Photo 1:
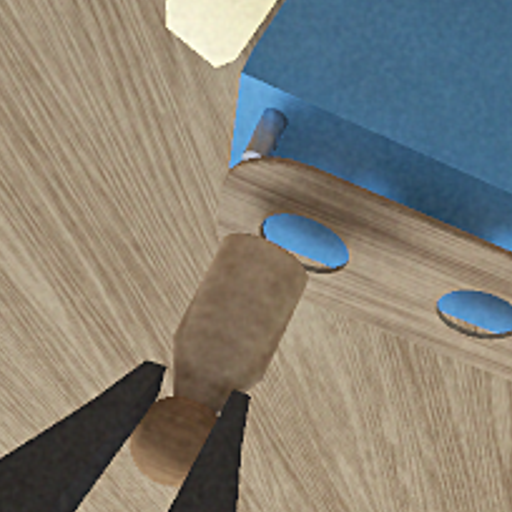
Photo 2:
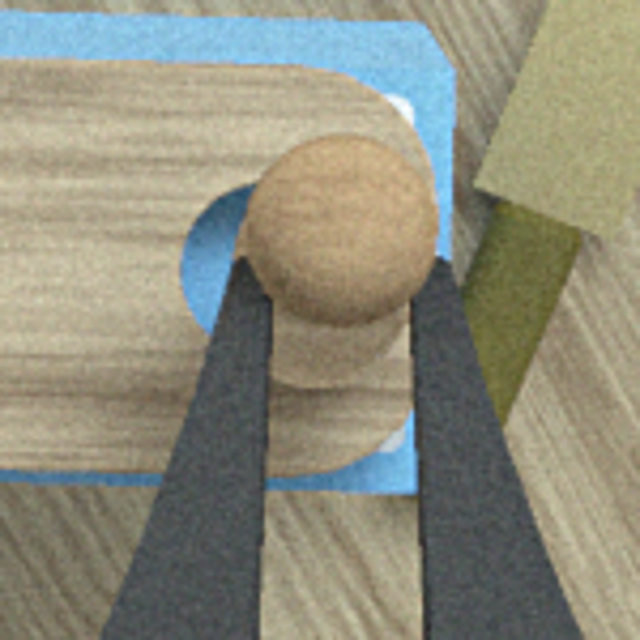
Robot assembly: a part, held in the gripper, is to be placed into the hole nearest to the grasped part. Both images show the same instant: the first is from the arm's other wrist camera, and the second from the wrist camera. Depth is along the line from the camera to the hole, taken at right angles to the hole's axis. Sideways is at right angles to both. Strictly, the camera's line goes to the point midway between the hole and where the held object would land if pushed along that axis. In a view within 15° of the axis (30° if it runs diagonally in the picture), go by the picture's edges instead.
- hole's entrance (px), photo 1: (304, 245)
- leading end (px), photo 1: (266, 259)
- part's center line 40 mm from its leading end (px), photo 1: (177, 441)
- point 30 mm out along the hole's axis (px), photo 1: (256, 367)
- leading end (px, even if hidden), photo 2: (317, 303)
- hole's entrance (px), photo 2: (267, 269)
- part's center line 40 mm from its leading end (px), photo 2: (341, 231)
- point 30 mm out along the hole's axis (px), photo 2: (255, 247)
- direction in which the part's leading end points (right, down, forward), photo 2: [-0.07, 0.14, 0.99]
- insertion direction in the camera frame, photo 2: [0.00, 0.04, 1.00]
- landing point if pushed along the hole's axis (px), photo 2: (318, 307)
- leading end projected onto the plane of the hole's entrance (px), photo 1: (281, 224)
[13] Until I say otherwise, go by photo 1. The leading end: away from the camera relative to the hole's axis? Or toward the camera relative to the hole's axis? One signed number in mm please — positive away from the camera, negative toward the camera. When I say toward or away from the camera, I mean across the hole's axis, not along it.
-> -4
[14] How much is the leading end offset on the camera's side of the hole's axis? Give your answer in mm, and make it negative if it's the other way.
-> +4
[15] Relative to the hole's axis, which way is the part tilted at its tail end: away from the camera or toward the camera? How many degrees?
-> away, 6 deg
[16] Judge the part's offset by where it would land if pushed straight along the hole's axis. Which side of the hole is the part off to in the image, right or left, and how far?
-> Left, 6 mm
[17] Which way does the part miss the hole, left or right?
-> left
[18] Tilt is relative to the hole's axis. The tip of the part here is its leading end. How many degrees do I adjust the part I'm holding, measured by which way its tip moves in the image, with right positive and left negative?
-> -3°
